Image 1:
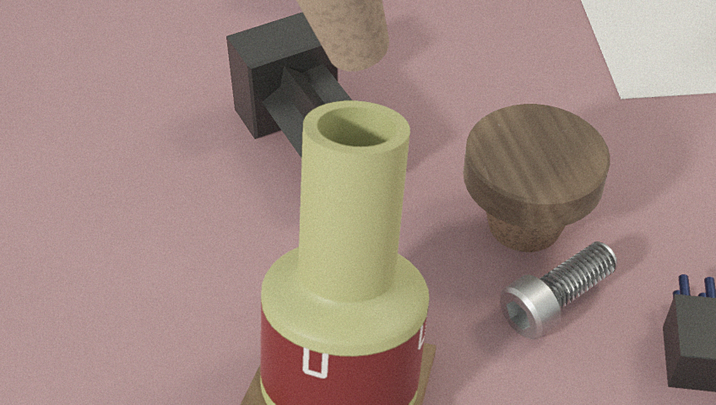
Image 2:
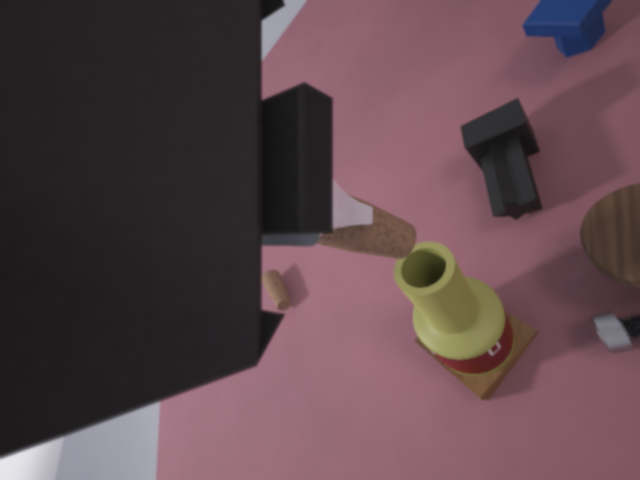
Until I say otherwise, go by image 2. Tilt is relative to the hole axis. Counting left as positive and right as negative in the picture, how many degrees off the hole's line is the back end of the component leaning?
27.8°
